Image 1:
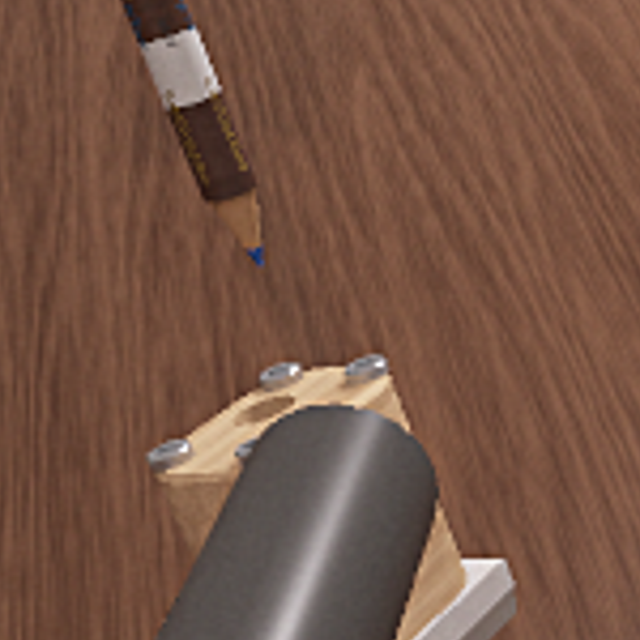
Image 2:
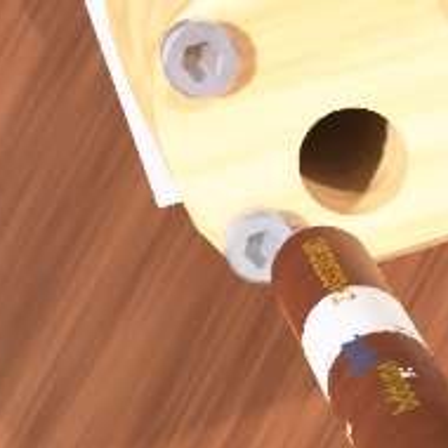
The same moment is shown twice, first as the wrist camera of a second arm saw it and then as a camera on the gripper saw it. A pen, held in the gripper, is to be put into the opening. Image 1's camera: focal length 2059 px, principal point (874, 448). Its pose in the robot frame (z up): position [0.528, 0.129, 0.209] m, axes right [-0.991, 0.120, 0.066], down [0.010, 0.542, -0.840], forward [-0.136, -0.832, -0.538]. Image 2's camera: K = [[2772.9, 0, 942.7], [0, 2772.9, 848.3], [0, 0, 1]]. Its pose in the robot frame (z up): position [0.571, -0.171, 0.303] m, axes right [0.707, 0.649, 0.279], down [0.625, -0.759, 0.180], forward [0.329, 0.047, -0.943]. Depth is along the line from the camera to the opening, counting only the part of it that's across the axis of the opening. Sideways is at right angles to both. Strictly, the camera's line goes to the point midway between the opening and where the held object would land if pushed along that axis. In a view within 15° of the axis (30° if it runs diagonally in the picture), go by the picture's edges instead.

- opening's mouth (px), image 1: (263, 410)
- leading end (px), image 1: (261, 265)
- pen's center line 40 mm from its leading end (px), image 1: (156, 10)
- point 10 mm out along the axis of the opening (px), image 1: (239, 351)
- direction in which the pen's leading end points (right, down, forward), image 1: [0.26, 0.88, 0.40]
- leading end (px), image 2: (297, 229)
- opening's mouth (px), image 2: (353, 162)
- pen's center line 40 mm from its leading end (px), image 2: (393, 401)
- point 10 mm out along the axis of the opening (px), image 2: (375, 195)
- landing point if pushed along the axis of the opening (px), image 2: (257, 159)
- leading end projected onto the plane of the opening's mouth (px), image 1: (310, 385)
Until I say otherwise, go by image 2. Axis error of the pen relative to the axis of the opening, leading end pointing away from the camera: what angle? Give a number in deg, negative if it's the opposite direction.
0
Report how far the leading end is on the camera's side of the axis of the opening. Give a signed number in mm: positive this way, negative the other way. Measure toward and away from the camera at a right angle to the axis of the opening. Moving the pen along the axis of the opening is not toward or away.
+4.6
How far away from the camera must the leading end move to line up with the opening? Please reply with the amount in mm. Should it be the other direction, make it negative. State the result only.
+4.6
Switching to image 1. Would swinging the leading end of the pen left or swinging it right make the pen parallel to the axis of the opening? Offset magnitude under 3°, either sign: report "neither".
neither
